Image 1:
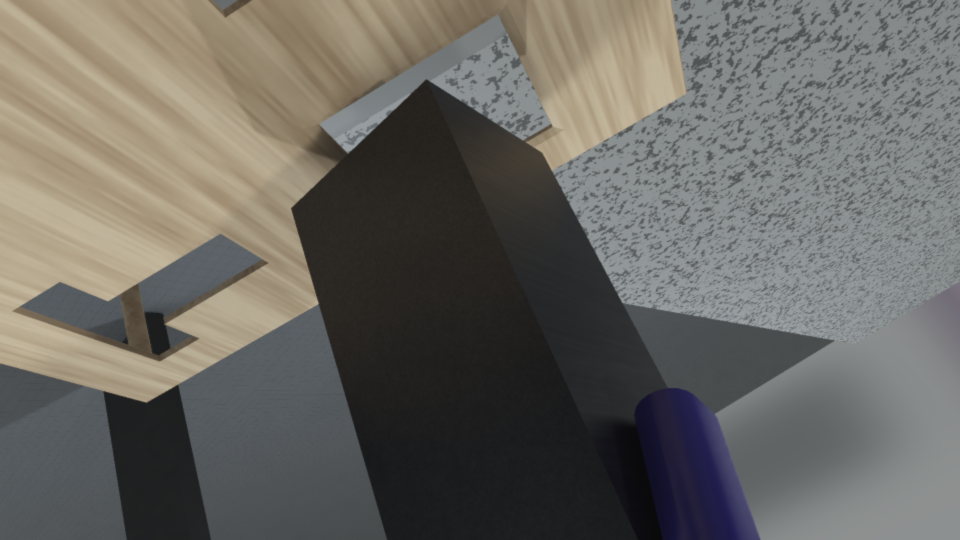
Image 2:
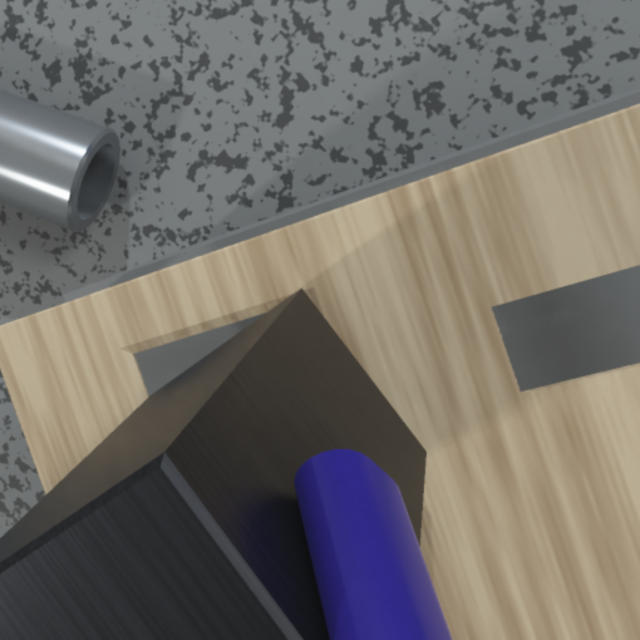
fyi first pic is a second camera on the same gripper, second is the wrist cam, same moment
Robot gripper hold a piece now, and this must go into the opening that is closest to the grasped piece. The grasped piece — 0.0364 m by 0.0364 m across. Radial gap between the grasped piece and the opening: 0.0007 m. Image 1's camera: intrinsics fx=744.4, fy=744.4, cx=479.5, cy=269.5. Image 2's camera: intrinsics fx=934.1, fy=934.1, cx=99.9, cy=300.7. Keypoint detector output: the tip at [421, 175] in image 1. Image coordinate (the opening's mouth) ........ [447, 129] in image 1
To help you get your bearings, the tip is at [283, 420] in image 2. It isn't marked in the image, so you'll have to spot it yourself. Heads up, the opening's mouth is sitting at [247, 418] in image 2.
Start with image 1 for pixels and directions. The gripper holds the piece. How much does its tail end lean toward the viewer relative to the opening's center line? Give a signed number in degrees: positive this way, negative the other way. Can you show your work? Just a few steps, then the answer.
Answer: Tip at [421, 175]
50 mm back along its center line: [514, 401]
If it were straight, that would be at [523, 401]
The difference has a component of 2.7 px toward the viewer
At about 1.87 px/mm, that's 2.7 / 1.87 = 1.4 mm
Its tail end leans asin(1.4 / 50) = 2° that way, so its tip points away from the viewer
So: 2

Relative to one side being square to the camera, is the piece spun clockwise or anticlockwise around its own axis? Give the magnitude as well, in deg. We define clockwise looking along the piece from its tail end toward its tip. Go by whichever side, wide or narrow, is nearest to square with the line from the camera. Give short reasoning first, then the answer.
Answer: Across its tip, its midline runs from [362, 227] to [485, 119]
Square to the camera, that would run from [339, 209] to [502, 142]
So it's rolled about 29° anticlockwise
So: Anticlockwise, 29 degrees

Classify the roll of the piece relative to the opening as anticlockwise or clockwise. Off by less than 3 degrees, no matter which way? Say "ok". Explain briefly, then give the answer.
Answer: Across its tip, its midline runs from [362, 227] to [485, 119]
Matched to the opening, that would run from [346, 218] to [498, 132]
So it's rolled about 18° anticlockwise
So: Anticlockwise

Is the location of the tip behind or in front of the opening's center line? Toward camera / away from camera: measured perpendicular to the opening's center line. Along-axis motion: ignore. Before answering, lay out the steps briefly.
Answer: Image 1: tip at [421, 175], opening at [447, 129]
Image 2: tip at [283, 420], opening at [247, 418]
Let g be the gap along the axis, d the offset away from image 1's camera, and s the offset to the right in image 1
s ≈ -8.7 mm
In image 1 it looks 5.7 mm out along the axis: 0.78 g + 0.62 d + 0.02 s = 5.7
In image 2 it looks -4.0 mm out along the axis: 0.36 g - 0.62 d + 0.7 s = -4.0
Solving: g = 7.0 mm, d = 0.7 mm
So: Behind

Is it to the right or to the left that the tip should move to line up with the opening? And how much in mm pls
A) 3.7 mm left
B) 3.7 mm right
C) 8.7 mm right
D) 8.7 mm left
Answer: C

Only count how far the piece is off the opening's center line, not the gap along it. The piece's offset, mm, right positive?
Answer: -8.7 mm
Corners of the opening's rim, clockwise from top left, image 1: [318, 128], [500, 17], [554, 129], [407, 215]
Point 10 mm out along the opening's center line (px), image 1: [465, 165]
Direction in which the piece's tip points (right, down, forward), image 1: [-0.34, -0.80, 0.49]
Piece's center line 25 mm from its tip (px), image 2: [257, 467]
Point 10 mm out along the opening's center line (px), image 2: [235, 433]
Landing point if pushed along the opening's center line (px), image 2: [290, 410]
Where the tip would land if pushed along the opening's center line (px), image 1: [409, 149]
